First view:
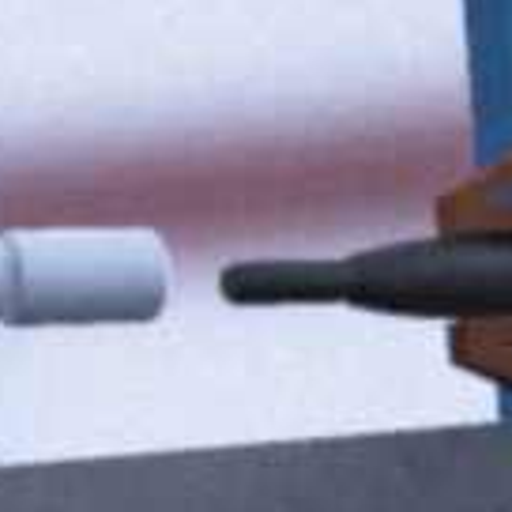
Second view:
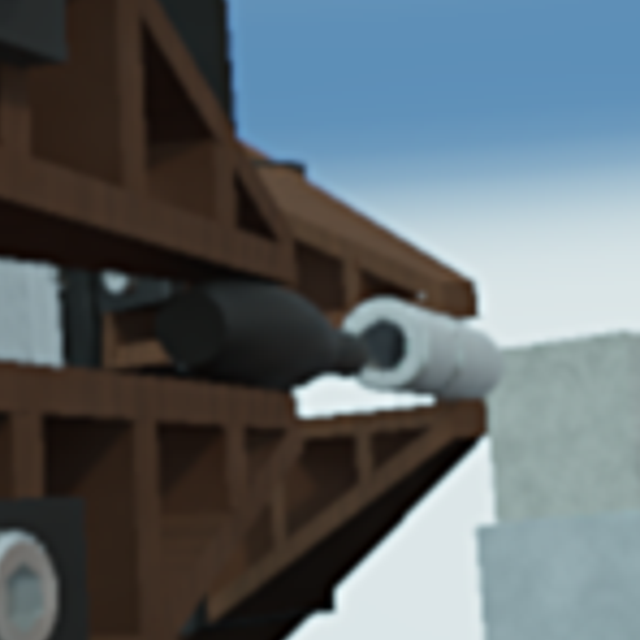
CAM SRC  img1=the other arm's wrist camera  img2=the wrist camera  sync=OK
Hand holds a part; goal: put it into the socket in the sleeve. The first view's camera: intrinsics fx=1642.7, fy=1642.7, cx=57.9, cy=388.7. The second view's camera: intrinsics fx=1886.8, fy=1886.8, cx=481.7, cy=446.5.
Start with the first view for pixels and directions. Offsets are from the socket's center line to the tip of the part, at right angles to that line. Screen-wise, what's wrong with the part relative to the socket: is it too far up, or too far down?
It's too far down on the screen.
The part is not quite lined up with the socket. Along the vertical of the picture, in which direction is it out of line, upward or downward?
Downward
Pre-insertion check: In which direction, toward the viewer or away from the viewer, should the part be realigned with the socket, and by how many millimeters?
Away from the viewer, 1.5 mm
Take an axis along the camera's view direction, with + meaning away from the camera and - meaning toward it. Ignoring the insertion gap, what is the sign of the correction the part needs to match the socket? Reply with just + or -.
+
